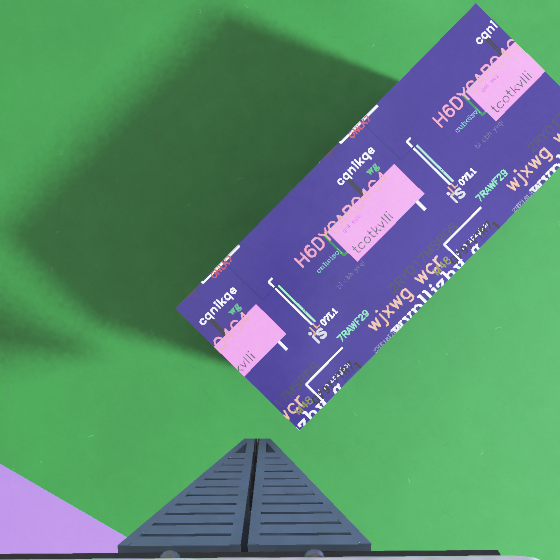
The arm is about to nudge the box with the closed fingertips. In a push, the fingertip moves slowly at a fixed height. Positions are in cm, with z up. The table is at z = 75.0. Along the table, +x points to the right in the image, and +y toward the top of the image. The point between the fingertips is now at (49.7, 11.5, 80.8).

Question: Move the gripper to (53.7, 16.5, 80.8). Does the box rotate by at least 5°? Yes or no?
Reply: Yes
